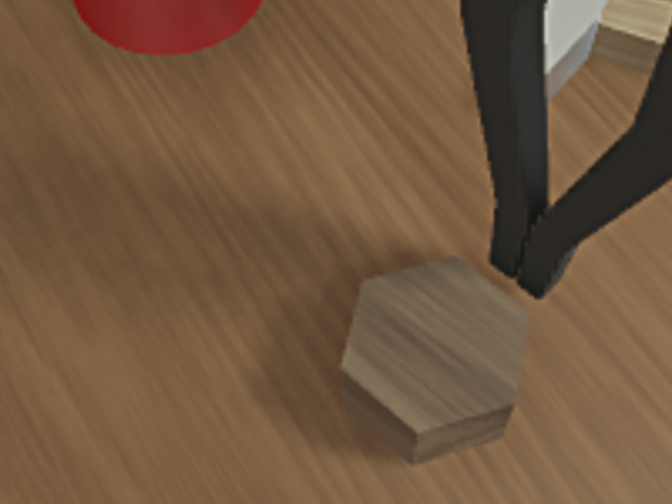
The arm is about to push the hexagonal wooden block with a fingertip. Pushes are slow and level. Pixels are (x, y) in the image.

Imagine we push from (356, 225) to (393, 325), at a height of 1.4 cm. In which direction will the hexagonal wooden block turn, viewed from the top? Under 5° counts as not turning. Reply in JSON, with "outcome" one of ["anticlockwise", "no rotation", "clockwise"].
{"outcome": "anticlockwise"}
